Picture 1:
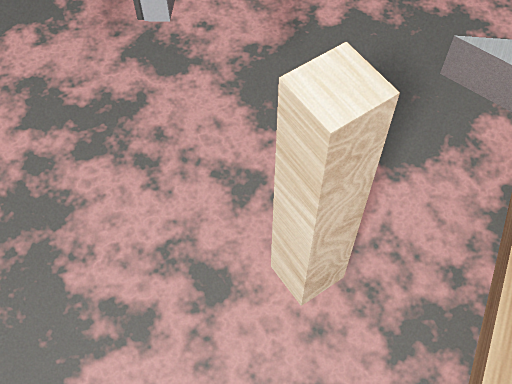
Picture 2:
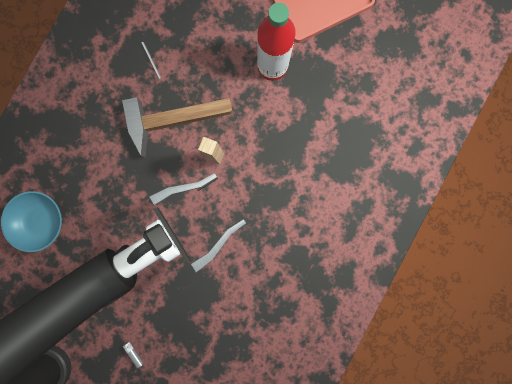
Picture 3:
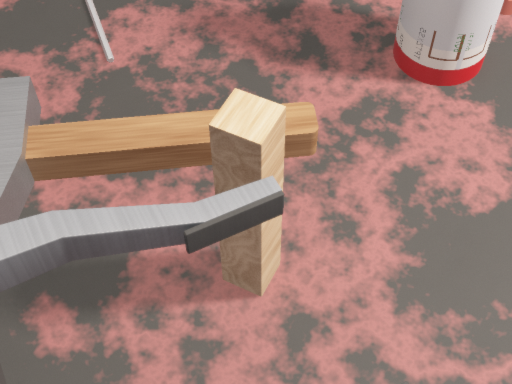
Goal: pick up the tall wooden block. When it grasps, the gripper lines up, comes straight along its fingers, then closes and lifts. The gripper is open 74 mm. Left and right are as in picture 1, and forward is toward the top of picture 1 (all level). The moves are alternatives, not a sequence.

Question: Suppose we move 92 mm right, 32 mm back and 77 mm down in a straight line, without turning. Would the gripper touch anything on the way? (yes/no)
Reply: yes

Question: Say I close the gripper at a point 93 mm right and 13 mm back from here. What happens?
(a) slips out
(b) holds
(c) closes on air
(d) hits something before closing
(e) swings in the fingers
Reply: c

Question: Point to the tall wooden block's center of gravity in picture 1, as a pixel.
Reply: (319, 201)

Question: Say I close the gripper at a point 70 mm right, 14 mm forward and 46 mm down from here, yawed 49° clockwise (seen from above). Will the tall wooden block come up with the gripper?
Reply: No.

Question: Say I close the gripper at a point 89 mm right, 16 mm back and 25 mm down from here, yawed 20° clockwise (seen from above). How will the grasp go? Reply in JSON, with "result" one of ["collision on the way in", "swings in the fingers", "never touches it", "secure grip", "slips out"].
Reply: {"result": "secure grip"}

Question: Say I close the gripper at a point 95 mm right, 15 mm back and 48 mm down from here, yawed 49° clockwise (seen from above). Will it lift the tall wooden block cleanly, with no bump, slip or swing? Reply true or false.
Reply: true

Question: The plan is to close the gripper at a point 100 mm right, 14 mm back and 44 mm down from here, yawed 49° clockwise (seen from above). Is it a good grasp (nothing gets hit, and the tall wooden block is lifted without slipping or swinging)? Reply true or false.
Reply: true

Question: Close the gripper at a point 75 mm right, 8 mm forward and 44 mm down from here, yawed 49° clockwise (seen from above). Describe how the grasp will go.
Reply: A finger hits the tall wooden block on the way in.

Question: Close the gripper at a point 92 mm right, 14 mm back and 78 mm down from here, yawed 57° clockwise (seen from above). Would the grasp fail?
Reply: No.

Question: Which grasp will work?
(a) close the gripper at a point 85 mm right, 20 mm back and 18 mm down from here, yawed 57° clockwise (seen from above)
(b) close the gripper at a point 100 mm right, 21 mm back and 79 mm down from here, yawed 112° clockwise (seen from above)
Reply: (a)
